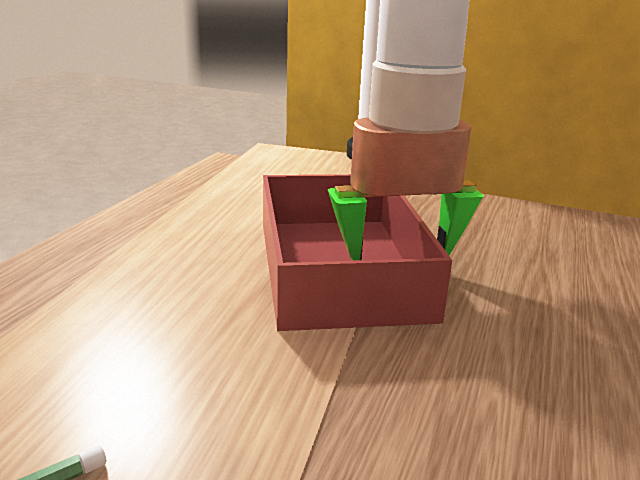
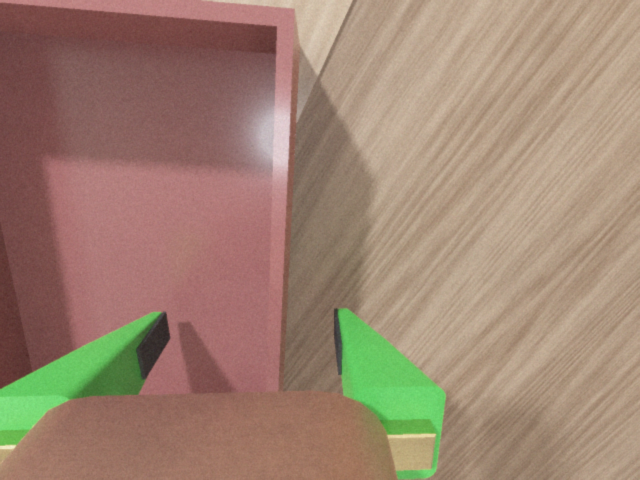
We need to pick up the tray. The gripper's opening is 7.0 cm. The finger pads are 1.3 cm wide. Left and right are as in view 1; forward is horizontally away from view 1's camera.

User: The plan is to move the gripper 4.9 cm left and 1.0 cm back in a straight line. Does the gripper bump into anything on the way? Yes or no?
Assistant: Yes
